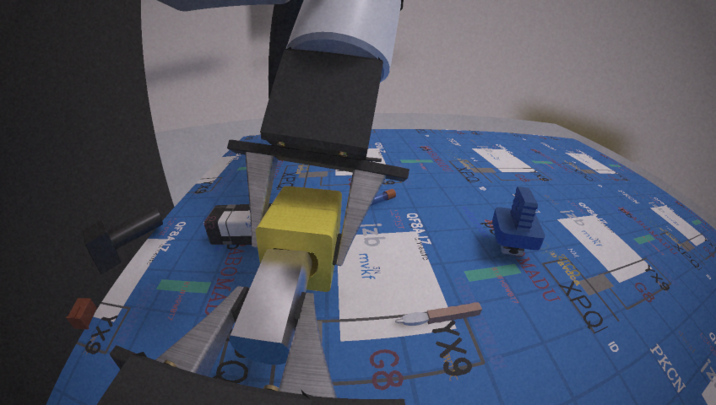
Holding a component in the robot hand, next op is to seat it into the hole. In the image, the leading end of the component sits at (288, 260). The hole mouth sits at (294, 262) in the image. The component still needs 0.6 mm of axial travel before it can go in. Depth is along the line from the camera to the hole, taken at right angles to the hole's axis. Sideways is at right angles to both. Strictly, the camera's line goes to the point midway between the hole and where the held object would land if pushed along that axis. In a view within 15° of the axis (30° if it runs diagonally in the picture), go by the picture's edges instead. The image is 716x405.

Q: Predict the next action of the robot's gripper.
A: Twist the component 4° clockwise, as seen from its tail end. Shift the component 3.3 mm right. Then push it straight in.
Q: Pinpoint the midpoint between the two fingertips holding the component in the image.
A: (275, 295)
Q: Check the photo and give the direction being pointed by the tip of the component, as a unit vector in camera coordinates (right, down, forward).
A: [0.03, -0.49, 0.87]
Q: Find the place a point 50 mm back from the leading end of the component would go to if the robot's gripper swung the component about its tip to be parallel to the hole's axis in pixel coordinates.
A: (261, 334)
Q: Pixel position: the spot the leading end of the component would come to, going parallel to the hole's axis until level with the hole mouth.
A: (288, 259)
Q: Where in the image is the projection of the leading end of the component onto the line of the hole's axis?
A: (293, 262)
